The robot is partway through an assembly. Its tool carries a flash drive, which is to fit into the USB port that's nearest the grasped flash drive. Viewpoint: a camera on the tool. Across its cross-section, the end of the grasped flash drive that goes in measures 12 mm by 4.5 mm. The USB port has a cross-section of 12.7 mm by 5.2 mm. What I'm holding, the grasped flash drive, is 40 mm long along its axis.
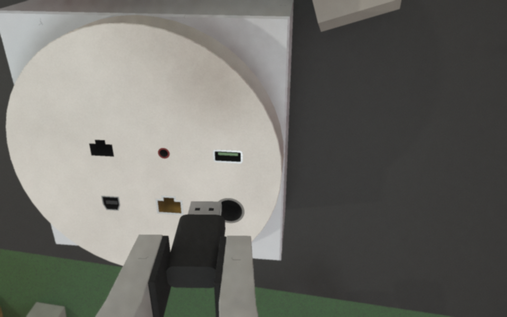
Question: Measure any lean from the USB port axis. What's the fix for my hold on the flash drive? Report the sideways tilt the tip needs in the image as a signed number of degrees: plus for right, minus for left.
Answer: 5°
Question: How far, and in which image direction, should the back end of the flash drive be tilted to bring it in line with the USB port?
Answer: 5° to the left
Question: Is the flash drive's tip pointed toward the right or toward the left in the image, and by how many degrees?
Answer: Toward the left, 5°
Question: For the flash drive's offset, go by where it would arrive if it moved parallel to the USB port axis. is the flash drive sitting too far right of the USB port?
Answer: no
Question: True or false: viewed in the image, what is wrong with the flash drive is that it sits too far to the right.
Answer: False
